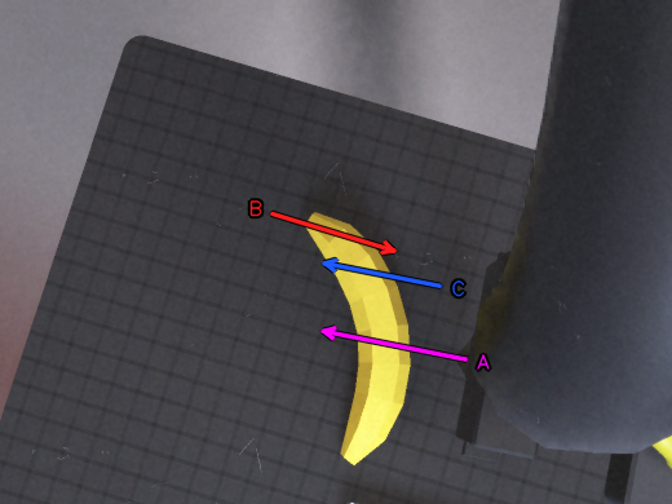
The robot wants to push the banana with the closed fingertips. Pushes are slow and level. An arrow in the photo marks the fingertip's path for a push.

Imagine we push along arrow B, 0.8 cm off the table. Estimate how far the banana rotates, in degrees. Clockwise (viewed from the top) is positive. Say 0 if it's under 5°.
34

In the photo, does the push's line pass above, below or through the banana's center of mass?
Above it

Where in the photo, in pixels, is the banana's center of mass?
[369, 330]

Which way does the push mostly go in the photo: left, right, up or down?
right

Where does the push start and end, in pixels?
From [272, 213] to [393, 250]
